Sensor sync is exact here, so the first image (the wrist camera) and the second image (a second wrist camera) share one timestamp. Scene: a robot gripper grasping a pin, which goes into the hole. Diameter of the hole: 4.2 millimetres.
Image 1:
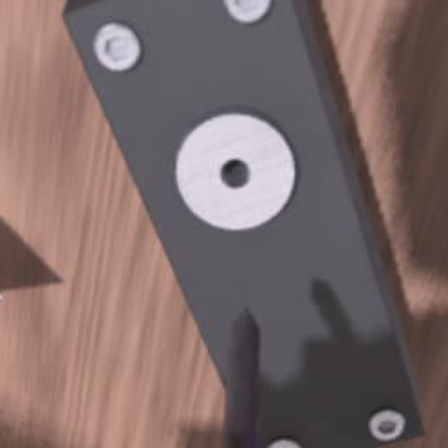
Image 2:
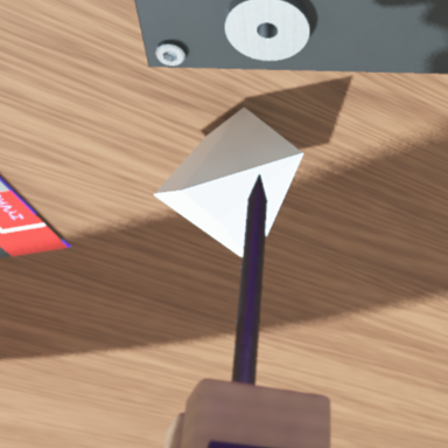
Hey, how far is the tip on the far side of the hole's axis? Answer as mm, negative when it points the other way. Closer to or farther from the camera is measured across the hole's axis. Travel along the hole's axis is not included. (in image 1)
0
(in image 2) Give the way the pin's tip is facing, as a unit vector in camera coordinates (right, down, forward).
[0.01, -0.82, 0.58]
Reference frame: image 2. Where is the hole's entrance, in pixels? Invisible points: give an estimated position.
(267, 30)
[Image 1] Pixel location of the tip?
(246, 308)
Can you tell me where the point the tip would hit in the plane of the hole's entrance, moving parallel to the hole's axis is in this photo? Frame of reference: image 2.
(269, 24)
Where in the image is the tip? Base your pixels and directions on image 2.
(259, 174)
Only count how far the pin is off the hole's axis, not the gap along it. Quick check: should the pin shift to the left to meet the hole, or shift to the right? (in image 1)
It should shift to the left.
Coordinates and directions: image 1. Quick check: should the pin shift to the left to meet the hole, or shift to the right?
It should shift to the left.
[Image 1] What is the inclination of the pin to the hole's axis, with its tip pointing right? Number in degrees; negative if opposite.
1
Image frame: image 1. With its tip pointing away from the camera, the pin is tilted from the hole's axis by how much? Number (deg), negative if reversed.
0
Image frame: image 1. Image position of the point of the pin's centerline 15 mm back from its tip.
(242, 382)
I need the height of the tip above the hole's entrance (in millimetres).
36
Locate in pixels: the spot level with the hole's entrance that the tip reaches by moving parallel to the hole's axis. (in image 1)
(246, 173)
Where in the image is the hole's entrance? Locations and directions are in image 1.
(235, 174)
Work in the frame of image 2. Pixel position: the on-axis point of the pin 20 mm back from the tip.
(251, 282)
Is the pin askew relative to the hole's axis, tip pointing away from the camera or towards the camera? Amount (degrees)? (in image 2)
1 deg towards
